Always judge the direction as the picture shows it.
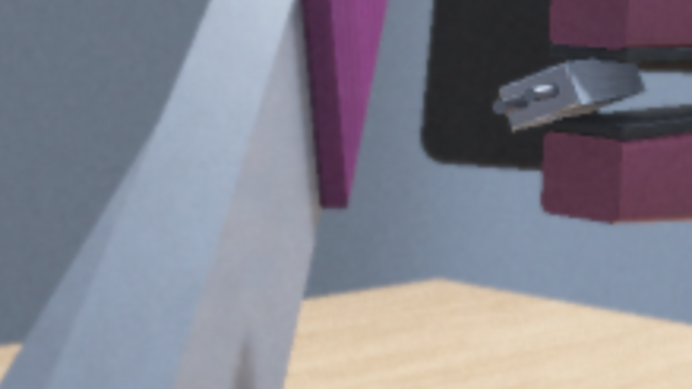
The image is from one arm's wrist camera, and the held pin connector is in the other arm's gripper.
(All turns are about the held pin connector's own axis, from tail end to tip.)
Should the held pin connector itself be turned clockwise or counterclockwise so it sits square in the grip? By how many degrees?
23 degrees clockwise
